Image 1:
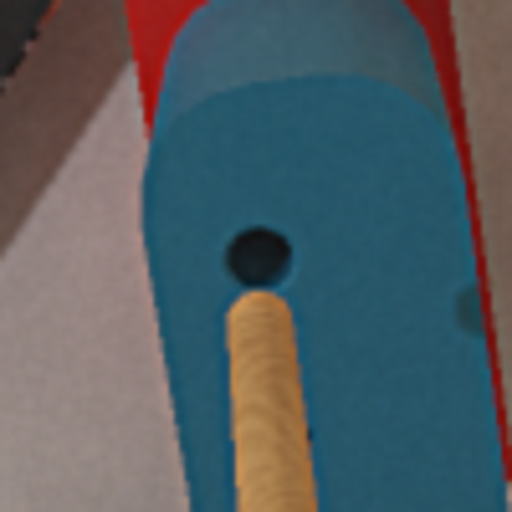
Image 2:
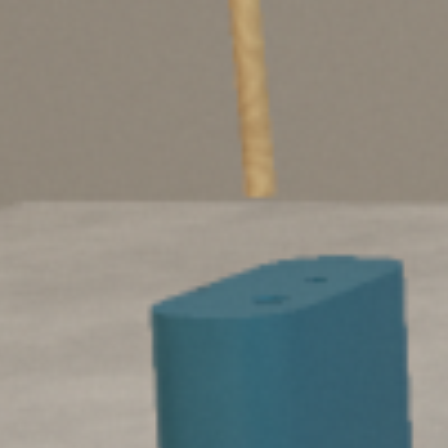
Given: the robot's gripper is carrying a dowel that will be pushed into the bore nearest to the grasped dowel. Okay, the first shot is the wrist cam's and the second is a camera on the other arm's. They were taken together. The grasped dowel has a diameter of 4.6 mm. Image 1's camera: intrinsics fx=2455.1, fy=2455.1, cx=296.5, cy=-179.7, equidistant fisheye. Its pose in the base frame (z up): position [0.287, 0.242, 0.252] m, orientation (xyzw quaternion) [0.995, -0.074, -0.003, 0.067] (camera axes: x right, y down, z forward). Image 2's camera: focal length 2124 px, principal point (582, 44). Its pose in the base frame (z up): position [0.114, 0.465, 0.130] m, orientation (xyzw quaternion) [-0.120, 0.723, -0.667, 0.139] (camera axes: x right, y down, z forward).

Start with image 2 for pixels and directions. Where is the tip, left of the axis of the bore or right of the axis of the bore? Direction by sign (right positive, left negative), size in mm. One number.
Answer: -0.5
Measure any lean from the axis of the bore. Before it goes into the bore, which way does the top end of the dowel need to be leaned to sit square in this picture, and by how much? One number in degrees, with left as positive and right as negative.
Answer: -2°
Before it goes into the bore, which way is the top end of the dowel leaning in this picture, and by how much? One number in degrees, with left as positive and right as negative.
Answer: 2°
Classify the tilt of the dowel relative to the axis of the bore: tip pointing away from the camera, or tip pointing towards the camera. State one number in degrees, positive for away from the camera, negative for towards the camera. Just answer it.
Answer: -1
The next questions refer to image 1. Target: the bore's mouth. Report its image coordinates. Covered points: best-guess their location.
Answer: (261, 261)
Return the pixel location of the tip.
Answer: (259, 321)
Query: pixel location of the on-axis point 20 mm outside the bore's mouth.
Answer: (258, 348)
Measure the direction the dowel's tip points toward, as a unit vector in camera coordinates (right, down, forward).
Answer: [-0.05, -0.13, 0.99]
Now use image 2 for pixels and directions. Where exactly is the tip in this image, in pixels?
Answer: (260, 196)
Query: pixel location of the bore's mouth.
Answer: (269, 299)
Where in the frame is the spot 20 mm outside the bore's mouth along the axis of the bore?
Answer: (262, 169)
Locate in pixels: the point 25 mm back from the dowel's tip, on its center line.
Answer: (247, 31)
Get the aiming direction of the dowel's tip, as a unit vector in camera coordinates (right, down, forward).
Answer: [0.08, 1.00, 0.05]
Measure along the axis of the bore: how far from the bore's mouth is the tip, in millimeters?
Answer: 16.0 mm
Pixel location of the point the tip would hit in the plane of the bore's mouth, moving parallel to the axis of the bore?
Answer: (266, 299)
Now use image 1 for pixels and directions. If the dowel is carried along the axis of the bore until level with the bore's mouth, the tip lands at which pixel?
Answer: (261, 253)
